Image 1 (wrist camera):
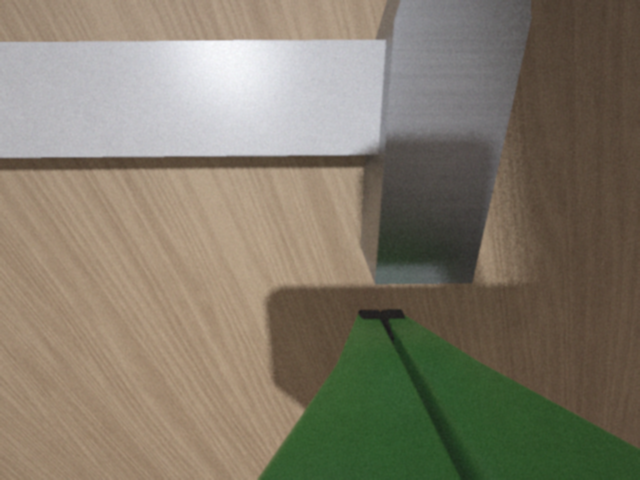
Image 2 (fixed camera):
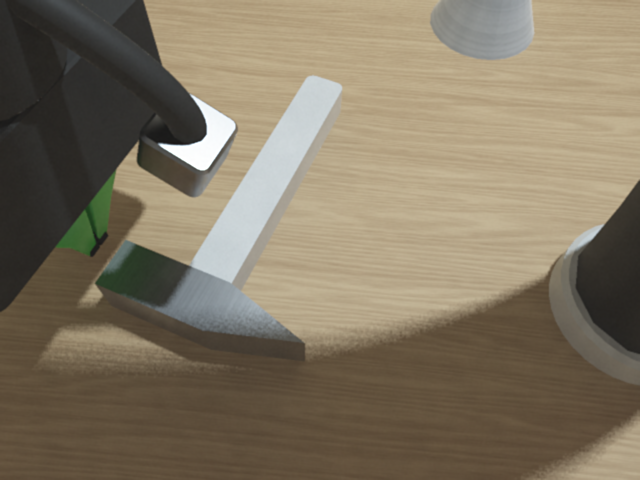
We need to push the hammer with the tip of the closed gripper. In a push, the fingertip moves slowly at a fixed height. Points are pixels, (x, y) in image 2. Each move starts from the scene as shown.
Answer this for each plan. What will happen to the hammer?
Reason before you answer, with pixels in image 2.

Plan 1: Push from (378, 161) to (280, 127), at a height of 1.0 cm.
Center of mass: (198, 291)
Looking along the push, its line passes 12.3 cm right of the center of mass.
Pushing on the right turns it counterclockwise.
Answer: It slides, and turns counterclockwise by about 15° (seen from above).

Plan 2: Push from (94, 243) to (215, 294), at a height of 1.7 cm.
Center of mass: (198, 291)
Looking along the push, its line passes 0.1 cm left of the center of mass.
That leaves almost no lever to turn it.
Answer: It slides along with almost no turn.

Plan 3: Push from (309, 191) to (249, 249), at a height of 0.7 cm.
Center of mass: (198, 291)
The line of the push goes through the center of mass.
The fingertip meets that side 74° from head-on, so it slides along it, and the force ends up right of the center of mass.
That turns it counterclockwise.
Answer: It slides, and turns counterclockwise by about 15° (seen from above).

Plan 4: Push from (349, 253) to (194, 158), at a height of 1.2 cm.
Center of mass: (198, 291)
Looking along the push, its line passes 6.6 cm right of the center of mass.
Pushing on the right turns it counterclockwise.
Answer: It slides, and turns counterclockwise by about 45° (seen from above).

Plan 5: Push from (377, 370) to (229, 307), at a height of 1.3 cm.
Center of mass: (198, 291)
Looking along the push, its line passes 0.1 cm left of the center of mass.
The fingertip meets that side 74° from head-on, so it slides along it, and the force ends up left of the center of mass.
That turns it clockwise.
Answer: It slides, and turns clockwise by about 10° (seen from above).
